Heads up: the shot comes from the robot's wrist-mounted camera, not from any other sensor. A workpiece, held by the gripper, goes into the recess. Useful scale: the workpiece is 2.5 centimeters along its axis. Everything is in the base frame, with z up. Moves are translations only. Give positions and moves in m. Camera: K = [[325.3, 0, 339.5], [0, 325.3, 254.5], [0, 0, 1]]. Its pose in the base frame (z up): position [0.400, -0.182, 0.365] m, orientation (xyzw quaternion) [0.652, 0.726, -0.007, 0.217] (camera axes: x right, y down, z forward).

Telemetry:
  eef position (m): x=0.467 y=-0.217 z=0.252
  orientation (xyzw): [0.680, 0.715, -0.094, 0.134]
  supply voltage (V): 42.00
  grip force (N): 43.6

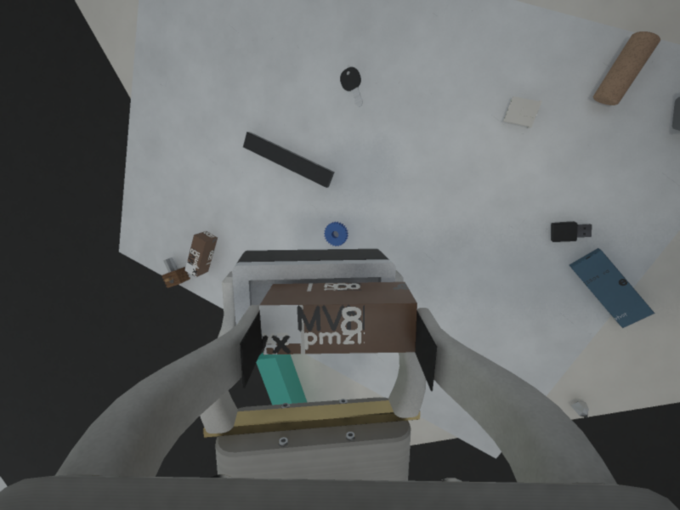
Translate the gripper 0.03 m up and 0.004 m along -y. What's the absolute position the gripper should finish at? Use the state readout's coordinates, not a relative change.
x=0.467 y=-0.221 z=0.282
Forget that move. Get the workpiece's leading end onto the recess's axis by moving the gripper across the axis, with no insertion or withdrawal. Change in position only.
x=0.000 y=-0.009 z=0.004
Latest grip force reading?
43.6 N
